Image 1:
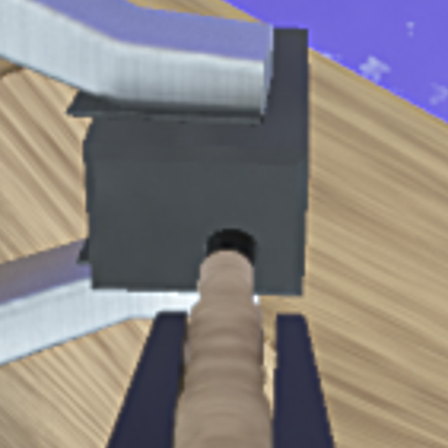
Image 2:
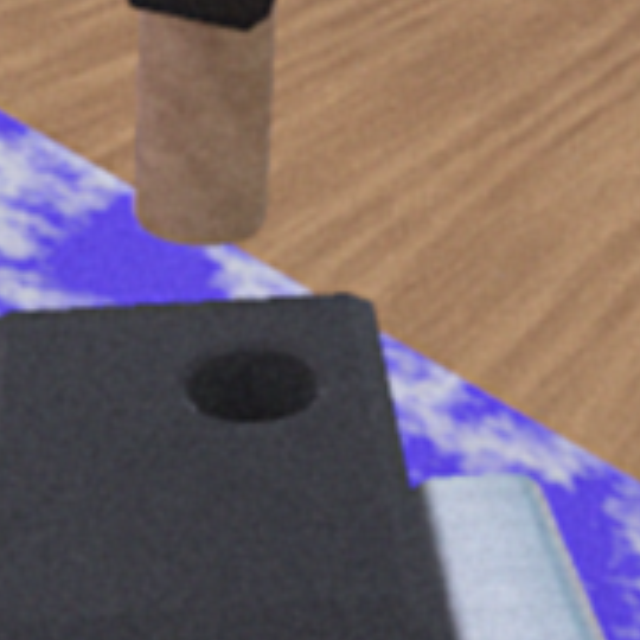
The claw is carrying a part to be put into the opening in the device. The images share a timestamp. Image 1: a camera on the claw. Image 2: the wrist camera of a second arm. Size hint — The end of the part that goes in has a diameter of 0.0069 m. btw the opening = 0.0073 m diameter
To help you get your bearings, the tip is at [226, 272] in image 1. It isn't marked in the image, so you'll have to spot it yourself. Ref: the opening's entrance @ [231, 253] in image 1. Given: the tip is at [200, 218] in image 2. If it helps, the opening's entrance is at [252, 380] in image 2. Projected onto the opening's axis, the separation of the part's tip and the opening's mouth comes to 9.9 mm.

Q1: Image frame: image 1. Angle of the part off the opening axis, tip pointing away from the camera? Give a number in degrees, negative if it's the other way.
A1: -4

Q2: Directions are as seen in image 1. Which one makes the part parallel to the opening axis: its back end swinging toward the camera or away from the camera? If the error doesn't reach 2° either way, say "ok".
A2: Toward

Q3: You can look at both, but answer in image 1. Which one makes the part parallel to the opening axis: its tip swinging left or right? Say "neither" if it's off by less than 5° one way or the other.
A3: neither

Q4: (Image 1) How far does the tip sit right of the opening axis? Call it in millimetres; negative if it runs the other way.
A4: -0.4

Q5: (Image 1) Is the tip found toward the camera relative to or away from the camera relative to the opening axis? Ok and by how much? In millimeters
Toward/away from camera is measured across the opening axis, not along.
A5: Toward, 2.4 mm

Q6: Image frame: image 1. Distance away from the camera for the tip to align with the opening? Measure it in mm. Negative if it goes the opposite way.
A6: 2.4
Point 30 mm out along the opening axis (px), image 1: [218, 374]
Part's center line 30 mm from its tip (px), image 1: [223, 422]
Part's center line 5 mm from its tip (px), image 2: [203, 128]
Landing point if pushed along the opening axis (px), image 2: [207, 384]
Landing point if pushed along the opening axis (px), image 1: [230, 237]
